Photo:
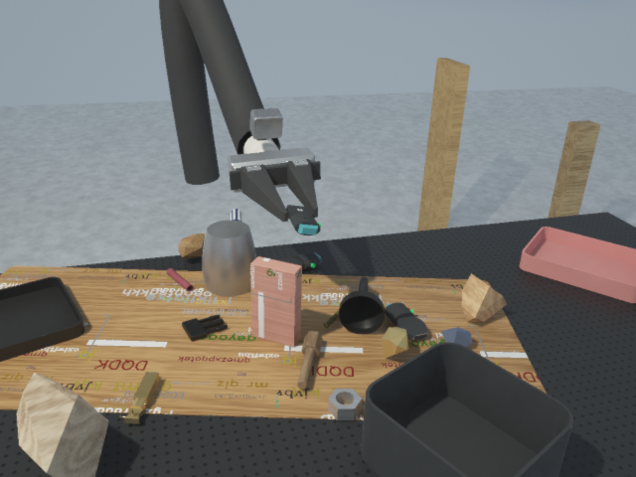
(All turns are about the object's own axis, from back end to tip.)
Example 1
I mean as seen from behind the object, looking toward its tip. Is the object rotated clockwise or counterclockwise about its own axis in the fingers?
counterclockwise
